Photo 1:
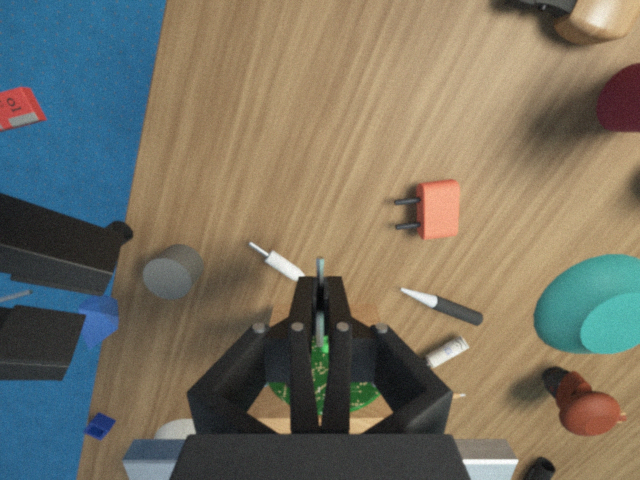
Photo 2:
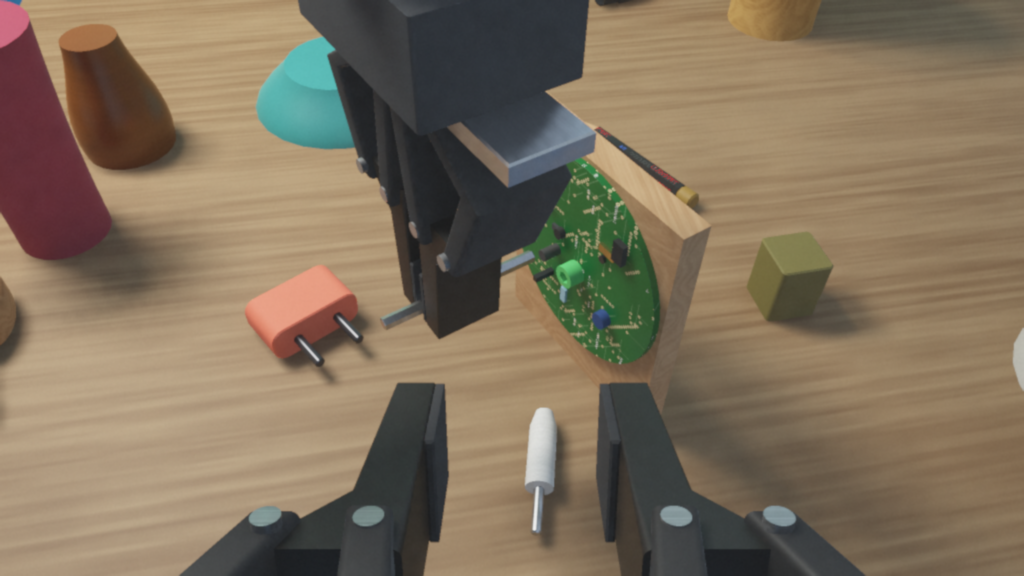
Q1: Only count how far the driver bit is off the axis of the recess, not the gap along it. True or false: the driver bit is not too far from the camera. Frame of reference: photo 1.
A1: True
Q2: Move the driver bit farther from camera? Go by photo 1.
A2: Yes
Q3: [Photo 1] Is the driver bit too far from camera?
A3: No
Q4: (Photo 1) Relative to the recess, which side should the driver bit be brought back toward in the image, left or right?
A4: Right
